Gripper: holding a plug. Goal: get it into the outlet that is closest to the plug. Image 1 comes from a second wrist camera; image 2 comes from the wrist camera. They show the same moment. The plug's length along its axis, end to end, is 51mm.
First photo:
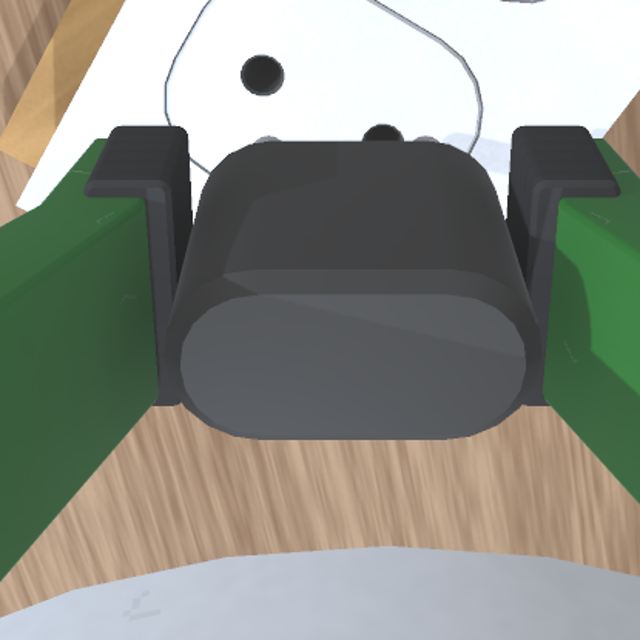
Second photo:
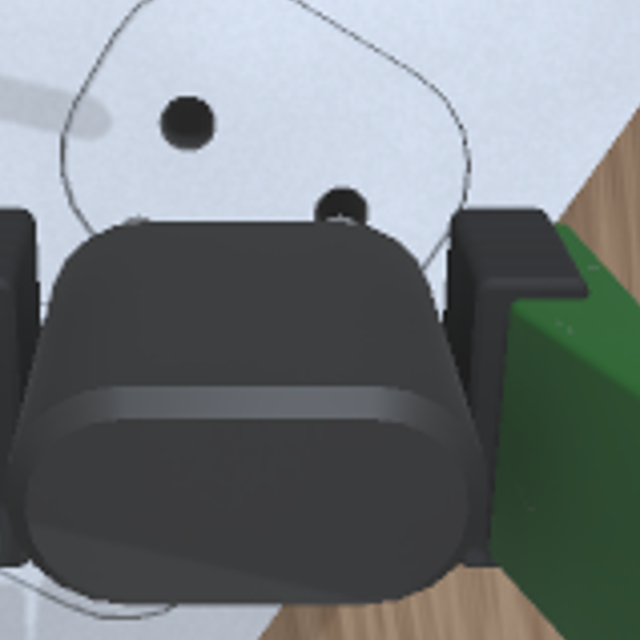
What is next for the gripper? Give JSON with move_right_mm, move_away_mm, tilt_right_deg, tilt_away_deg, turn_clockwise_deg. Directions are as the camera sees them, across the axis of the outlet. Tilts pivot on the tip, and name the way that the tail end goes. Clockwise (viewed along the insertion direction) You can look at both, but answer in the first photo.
{"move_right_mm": -3.1, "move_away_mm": 1.7, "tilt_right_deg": -1, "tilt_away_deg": 3, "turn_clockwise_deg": 31}
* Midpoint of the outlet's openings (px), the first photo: [323, 110]
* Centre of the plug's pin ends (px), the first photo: [346, 151]
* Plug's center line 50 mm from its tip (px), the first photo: [353, 362]
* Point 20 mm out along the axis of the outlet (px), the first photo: [320, 171]
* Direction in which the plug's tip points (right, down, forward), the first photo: [0.00, -0.43, 0.90]
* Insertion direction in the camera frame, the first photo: [0.01, -0.47, 0.88]
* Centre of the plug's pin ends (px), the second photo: [238, 235]
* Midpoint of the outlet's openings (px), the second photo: [265, 169]
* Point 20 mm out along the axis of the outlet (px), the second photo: [273, 228]
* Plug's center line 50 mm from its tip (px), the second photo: [246, 505]
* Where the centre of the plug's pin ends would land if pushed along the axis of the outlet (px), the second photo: [235, 183]
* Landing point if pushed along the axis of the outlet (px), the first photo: [347, 99]
